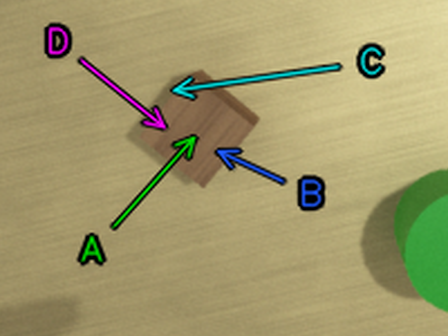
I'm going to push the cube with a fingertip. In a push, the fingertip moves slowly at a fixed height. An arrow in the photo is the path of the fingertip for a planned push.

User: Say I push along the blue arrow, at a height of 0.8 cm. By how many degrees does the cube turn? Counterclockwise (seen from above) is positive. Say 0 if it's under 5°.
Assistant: -20
